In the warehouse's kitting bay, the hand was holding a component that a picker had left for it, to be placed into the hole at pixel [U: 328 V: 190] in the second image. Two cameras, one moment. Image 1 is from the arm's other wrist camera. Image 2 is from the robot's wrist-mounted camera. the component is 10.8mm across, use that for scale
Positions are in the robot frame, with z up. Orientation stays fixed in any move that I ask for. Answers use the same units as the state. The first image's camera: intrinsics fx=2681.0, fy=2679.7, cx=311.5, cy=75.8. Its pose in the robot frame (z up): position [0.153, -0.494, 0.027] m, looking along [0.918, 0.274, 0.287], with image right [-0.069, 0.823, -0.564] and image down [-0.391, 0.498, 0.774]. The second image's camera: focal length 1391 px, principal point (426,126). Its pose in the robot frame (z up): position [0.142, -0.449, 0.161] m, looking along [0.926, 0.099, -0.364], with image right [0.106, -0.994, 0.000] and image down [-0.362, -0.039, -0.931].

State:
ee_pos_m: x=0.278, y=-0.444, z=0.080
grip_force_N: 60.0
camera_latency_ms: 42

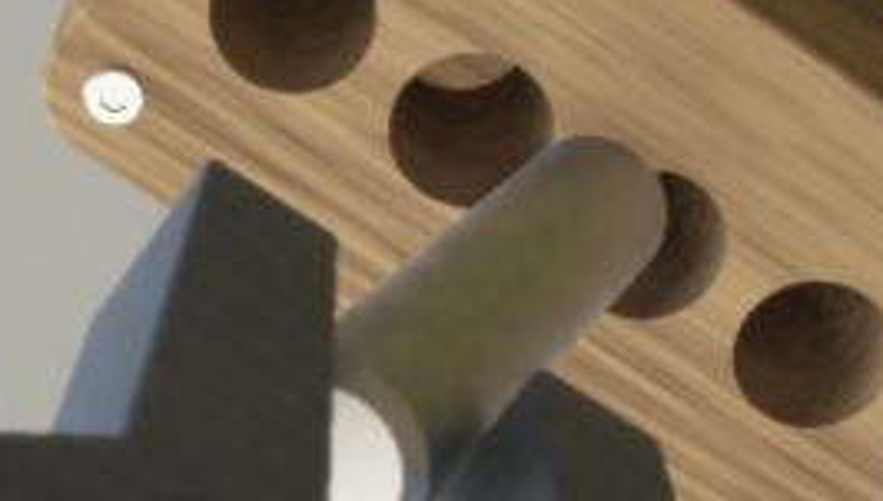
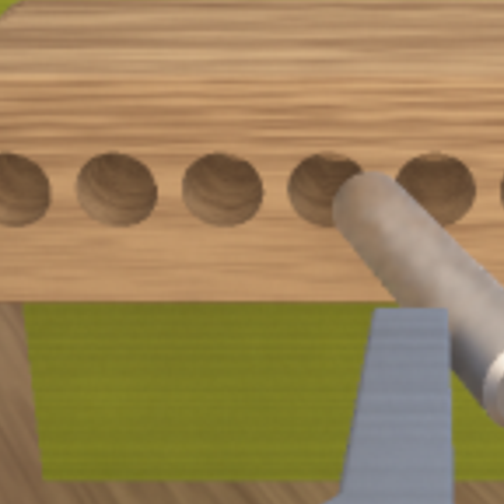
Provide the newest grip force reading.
60.0 N
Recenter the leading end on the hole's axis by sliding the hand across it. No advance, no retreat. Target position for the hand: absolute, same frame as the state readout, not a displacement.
x=0.277, y=-0.439, z=0.081
